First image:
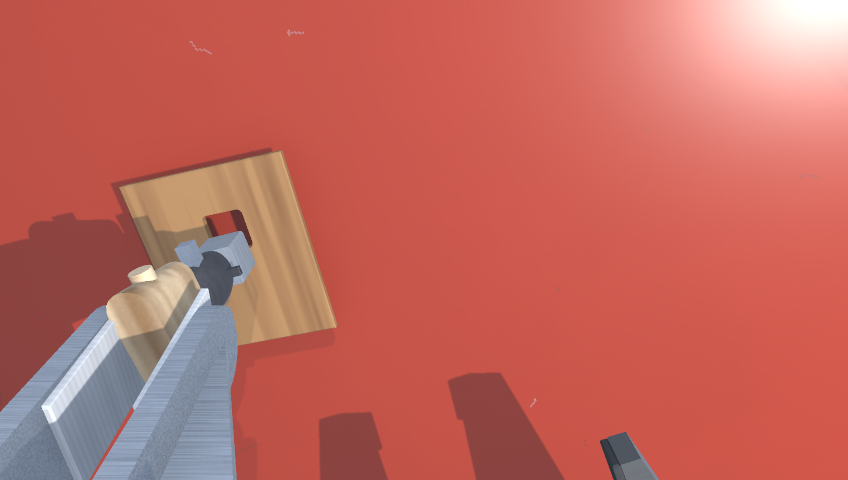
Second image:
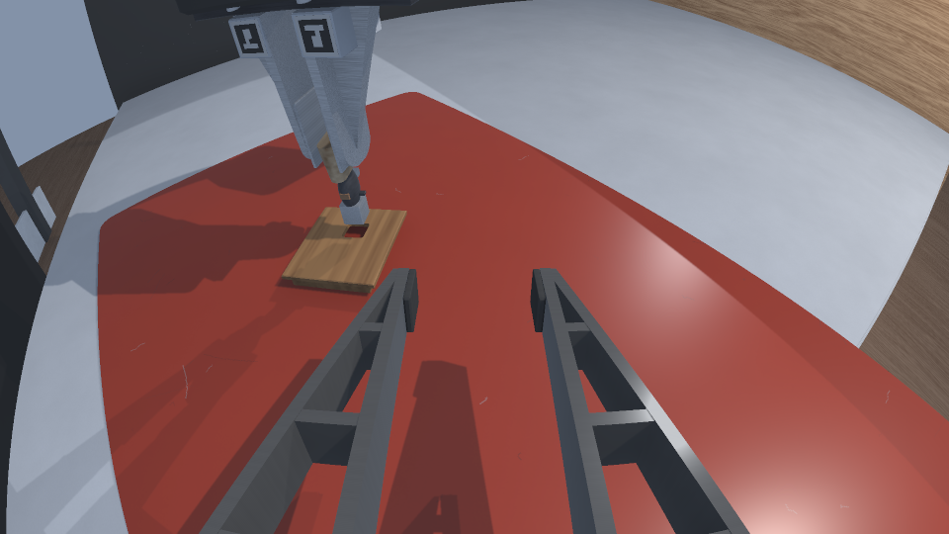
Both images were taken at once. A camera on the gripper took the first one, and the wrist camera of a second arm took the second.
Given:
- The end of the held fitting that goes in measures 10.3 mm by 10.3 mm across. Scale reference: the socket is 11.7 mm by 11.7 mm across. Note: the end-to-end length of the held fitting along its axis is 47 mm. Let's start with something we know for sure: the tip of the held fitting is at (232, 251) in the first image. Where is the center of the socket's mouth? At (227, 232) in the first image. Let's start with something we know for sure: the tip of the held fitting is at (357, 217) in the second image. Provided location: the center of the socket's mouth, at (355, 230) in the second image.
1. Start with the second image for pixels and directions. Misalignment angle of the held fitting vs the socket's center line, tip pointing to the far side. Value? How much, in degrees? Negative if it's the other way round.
2

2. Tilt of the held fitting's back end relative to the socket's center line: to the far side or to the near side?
Near side

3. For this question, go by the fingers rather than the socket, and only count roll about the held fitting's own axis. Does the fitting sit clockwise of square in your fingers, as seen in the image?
No

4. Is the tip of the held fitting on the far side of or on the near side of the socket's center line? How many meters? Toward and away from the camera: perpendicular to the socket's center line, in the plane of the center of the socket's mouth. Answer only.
0.0041 m to the near side

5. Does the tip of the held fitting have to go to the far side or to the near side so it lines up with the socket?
Far side

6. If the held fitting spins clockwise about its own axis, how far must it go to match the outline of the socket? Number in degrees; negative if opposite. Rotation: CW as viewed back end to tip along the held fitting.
2

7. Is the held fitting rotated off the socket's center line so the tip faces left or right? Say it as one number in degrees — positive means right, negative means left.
1
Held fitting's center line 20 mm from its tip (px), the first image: (204, 287)
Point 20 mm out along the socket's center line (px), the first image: (200, 260)
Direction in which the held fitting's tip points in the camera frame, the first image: [0.03, -0.41, 0.91]
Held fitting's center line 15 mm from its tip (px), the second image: (350, 192)
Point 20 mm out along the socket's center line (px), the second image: (347, 196)
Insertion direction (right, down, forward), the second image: [0.03, 0.74, 0.68]
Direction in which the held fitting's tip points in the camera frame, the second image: [0.04, 0.71, 0.71]
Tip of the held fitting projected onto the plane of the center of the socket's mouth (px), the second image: (360, 233)
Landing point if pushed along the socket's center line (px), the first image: (243, 237)

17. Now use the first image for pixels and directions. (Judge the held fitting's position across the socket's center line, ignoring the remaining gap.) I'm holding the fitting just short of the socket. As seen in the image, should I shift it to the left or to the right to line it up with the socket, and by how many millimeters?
To the left, 4.3 mm

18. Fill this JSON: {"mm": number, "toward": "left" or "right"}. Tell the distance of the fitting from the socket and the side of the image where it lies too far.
{"mm": 4.3, "toward": "right"}
